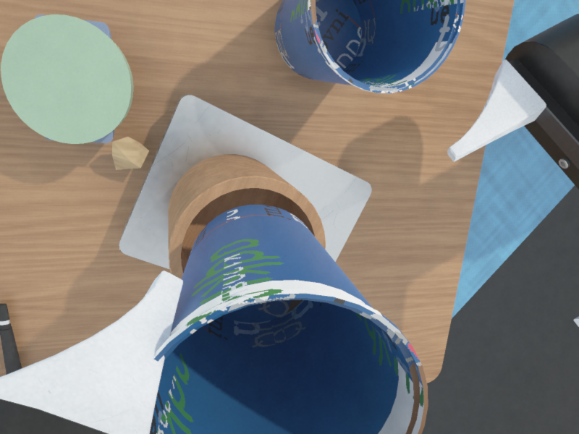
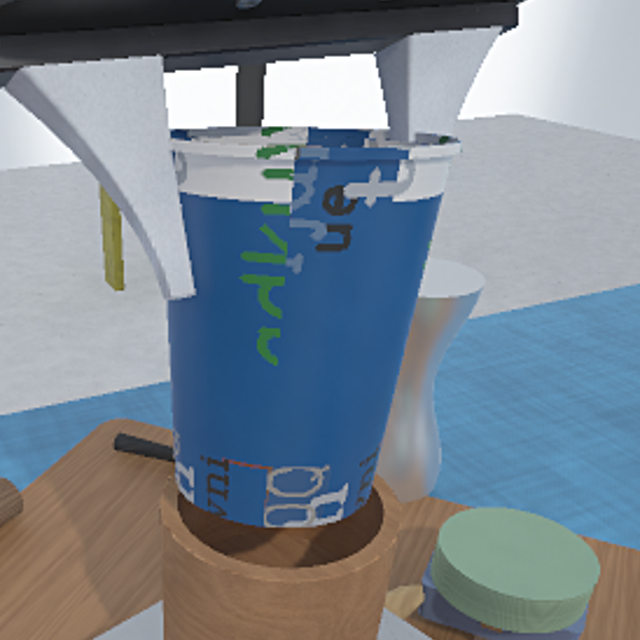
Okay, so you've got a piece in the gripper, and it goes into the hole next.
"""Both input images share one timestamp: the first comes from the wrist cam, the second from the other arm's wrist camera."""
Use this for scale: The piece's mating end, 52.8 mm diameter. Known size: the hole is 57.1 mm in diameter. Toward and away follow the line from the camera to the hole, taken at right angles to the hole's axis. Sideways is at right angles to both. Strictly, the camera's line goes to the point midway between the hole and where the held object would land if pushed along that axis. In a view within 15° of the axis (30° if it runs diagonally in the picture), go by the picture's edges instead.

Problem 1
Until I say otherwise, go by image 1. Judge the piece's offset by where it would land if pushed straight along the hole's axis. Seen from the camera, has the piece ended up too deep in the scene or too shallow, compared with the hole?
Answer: Too deep
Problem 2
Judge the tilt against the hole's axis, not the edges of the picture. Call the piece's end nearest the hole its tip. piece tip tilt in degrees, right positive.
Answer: 7
